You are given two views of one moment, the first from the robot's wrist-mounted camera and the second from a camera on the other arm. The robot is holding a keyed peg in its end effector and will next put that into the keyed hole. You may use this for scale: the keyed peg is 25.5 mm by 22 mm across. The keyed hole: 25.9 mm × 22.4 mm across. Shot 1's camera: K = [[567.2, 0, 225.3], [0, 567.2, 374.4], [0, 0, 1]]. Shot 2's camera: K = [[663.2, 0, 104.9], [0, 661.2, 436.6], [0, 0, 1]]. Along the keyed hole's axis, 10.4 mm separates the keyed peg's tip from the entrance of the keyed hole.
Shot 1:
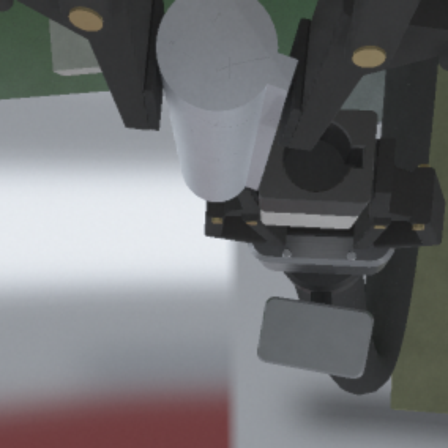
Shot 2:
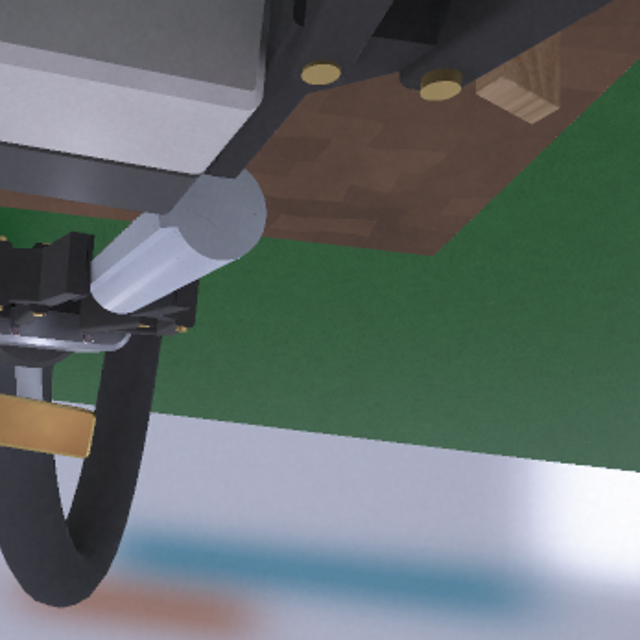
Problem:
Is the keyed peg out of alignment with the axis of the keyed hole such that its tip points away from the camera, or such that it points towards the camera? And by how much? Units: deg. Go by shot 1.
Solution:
1° away

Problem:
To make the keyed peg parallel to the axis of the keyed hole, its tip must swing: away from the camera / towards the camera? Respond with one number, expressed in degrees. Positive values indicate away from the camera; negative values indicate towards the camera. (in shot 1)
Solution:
-1

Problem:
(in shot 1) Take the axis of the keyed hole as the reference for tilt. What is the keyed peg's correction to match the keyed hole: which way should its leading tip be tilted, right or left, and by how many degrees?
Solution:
Right, 6 degrees

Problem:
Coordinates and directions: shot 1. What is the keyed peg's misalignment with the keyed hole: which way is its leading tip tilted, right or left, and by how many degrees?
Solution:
Left, 6 degrees

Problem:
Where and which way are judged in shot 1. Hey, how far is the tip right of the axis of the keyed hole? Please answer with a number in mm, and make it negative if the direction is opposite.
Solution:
-32

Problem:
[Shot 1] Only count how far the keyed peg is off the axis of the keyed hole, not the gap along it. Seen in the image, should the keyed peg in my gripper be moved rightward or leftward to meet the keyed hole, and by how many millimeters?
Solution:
Rightward, 32 mm

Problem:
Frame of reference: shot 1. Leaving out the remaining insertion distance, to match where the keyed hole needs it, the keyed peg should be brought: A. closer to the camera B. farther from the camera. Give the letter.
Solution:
B

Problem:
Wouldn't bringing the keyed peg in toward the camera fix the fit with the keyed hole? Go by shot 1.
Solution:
No

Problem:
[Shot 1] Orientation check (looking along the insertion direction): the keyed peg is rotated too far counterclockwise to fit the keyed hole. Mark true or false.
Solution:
False

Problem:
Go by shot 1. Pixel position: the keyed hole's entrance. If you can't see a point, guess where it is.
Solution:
(317, 155)

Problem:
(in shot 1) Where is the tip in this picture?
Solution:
(216, 166)

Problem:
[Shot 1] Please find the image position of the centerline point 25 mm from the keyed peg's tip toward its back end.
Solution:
(216, 139)

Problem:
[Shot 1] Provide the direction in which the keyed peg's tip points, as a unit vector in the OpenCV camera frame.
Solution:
[-0.02, -0.08, 1.00]

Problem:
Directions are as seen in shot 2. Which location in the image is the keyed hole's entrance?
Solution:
(87, 126)

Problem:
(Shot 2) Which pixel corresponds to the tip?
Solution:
(220, 209)

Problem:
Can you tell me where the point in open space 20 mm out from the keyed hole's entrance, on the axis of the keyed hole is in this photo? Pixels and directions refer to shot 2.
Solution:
(74, 166)

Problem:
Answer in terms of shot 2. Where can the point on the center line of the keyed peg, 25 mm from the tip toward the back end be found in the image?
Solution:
(177, 239)

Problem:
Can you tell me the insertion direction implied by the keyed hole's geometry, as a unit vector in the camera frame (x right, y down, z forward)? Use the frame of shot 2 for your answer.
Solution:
[0.17, 0.02, -0.99]

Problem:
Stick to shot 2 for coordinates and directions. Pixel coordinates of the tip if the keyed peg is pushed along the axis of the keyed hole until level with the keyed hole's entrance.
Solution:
(238, 193)

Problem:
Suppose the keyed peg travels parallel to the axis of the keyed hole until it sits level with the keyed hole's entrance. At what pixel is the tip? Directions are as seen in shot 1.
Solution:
(219, 175)
